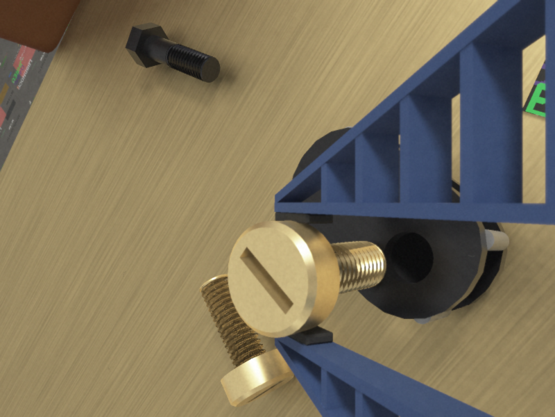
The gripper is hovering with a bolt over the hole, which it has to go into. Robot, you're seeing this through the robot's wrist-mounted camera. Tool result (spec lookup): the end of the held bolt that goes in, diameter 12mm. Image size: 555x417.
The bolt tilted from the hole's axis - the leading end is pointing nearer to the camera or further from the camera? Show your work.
Leading end at (366, 264)
30 mm back along its center line: (296, 274)
If it were straight, that would be at (304, 266)
The difference has a component of 8.8 px further from the camera
At about 4.05 px/mm, that's 8.8 / 4.05 = 2.2 mm
Its rear end leans asin(2.2 / 30) = 4° that way, so its leading end points nearer to the camera
Final answer: Nearer
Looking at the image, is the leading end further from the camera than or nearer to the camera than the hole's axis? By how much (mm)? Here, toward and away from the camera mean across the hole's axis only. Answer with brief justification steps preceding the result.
Leading end at (366, 264), hole at (407, 257)
Gap along the axis ≈ 0.6 mm
Pushed straight in, it lands at (367, 264)
Its miss has a component of 40.5 px further from the camera
Scale that way ≈ 3.77 px/mm
Offset = 40.5 / 3.77 = 10.7 mm
Final answer: Further, 10.7 mm
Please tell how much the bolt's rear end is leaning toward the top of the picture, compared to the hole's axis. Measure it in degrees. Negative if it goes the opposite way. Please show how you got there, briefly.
Leading end at (366, 264)
30 mm back along its center line: (296, 274)
If it were straight, that would be at (304, 266)
The difference has a component of 8.3 px toward the bottom of the picture
At about 4.83 px/mm, that's 8.3 / 4.83 = 1.7 mm
Its rear end leans asin(1.7 / 30) = 3° that way, so its leading end points toward the top of the picture
Final answer: -3
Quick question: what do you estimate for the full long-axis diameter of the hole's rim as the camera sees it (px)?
53 px
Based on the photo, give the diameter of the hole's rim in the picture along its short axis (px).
49 px
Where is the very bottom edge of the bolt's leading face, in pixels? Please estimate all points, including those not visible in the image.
(368, 286)
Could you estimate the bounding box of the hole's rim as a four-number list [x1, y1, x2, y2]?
[383, 231, 433, 283]
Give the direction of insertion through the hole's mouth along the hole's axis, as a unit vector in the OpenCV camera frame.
[0.57, 0.08, 0.82]
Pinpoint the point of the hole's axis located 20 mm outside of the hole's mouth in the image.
(373, 258)
